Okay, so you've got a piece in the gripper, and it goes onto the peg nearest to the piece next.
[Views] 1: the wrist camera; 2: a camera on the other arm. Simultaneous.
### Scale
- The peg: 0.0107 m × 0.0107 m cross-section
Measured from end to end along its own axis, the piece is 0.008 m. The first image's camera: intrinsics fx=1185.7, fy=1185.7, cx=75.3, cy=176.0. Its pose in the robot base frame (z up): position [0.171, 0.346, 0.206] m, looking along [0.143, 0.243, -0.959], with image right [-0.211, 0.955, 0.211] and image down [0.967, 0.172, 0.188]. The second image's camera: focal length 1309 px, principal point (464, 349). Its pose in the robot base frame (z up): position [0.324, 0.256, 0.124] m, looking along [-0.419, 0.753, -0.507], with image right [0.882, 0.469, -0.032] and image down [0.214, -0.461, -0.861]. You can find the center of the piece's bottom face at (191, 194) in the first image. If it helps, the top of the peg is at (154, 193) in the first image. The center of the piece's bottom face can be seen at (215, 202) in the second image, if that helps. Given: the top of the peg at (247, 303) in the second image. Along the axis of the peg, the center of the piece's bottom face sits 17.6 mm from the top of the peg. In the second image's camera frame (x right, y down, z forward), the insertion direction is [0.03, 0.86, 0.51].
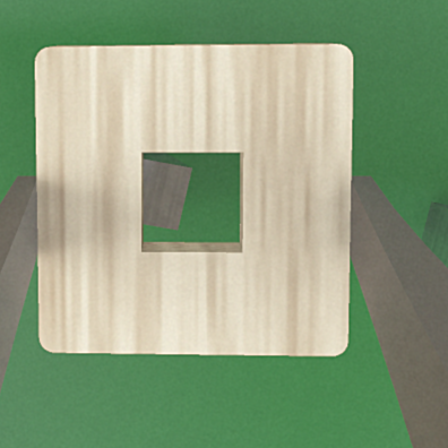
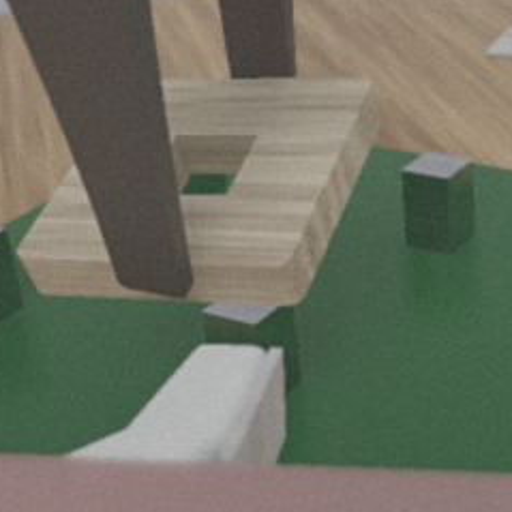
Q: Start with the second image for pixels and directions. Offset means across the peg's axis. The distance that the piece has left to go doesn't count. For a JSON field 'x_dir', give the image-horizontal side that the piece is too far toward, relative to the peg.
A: left
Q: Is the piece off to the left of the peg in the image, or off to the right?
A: It's off to the left.
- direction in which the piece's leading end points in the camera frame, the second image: [0.17, 0.68, 0.71]
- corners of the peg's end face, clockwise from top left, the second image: (201, 311), (240, 283), (292, 296), (254, 324)
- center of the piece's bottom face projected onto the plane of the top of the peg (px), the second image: (229, 299)
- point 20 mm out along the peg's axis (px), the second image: (232, 192)
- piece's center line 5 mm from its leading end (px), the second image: (206, 178)
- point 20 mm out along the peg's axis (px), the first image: (191, 221)
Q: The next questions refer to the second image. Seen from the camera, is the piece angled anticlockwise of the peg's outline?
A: Yes
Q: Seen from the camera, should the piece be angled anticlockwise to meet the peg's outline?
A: No
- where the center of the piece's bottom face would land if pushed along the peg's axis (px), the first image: (158, 173)
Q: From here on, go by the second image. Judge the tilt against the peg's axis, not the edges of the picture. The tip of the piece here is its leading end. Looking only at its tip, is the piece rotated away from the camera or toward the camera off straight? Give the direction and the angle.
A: Away from the camera, 13°
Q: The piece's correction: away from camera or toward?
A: Toward the camera.
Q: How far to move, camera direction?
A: 2.2 mm toward the camera.
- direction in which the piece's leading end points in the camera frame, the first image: [0.09, -0.13, 0.99]
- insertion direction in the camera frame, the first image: [-0.21, -0.19, 0.96]
